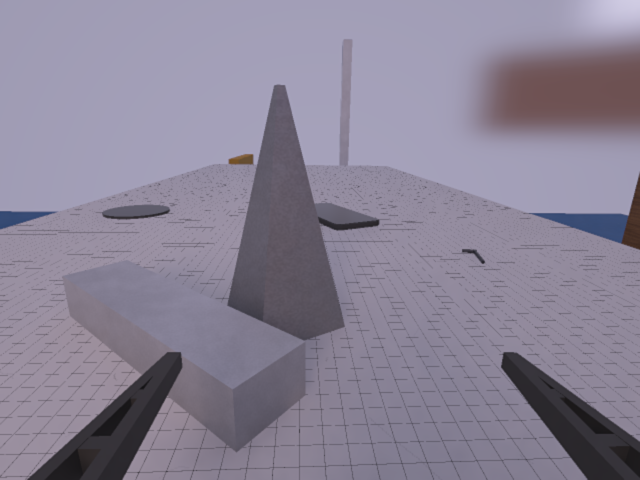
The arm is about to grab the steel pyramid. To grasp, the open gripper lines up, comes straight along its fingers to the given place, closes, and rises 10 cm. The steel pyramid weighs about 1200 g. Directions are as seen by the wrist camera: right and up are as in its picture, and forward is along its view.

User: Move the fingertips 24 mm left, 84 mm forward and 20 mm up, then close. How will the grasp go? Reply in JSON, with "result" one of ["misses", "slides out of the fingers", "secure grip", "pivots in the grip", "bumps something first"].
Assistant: {"result": "slides out of the fingers"}

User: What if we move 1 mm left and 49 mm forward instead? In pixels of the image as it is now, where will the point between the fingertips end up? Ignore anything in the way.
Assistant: (333, 322)

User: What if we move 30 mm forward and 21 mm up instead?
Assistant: (338, 279)
